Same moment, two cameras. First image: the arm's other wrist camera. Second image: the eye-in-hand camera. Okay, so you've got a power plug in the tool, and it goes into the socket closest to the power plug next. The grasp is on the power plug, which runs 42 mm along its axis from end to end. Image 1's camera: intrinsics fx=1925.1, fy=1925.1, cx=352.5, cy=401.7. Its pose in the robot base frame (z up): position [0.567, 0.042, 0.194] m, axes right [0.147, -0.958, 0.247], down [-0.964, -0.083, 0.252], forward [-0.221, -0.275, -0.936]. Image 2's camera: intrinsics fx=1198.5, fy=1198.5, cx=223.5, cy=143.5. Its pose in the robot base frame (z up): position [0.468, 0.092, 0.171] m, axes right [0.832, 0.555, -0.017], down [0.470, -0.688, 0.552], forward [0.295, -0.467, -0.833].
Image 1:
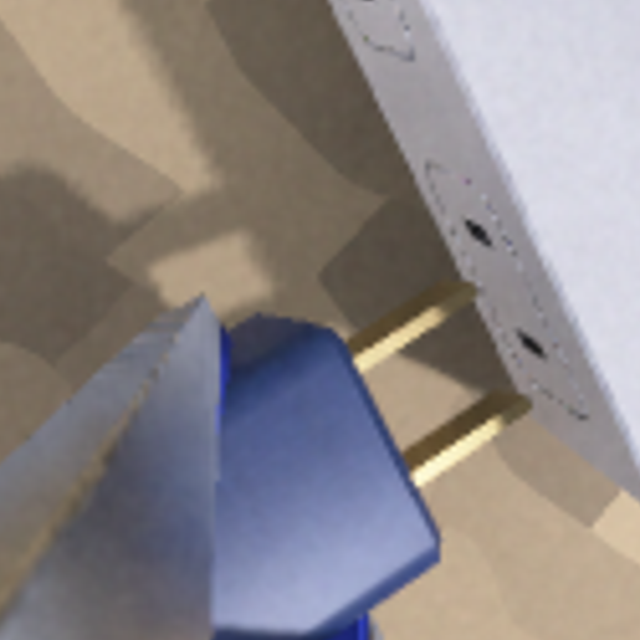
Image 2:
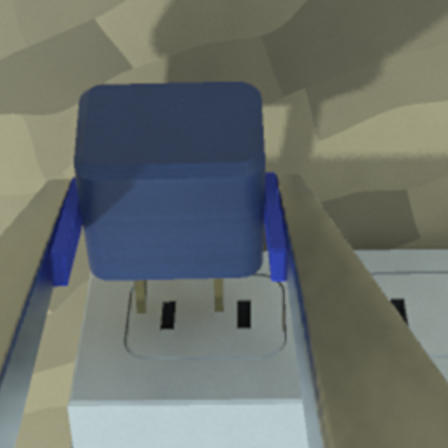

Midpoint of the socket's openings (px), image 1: (504, 289)
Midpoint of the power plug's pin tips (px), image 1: (490, 342)
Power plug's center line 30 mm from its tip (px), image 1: (240, 505)
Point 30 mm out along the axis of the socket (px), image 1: (235, 441)
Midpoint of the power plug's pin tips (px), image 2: (180, 298)
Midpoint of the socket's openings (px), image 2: (206, 314)
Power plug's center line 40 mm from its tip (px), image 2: (170, 132)
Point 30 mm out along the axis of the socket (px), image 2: (198, 167)
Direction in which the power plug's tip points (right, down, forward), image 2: [0.01, 0.68, 0.73]
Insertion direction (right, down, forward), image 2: [0.03, 0.83, 0.55]
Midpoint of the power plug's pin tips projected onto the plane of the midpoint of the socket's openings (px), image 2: (181, 314)
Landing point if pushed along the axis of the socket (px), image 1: (520, 324)
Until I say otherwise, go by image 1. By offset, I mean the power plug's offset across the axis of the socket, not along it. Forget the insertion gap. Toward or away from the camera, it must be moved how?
Toward the camera
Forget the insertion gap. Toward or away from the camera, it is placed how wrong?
Too far away from the camera
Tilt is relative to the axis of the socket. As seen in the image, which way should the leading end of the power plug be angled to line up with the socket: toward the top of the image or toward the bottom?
bottom
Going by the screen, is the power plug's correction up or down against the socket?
The correction is up on the screen.
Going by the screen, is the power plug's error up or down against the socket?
The error is down on the screen.
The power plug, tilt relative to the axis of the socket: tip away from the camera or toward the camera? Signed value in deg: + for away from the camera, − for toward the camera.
13
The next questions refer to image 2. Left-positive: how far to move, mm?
-4.1 mm
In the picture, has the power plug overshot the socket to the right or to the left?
It has overshot to the left.
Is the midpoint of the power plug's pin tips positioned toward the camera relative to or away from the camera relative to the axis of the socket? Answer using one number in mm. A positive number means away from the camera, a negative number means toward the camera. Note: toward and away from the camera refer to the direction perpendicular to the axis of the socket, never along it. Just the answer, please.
0.5
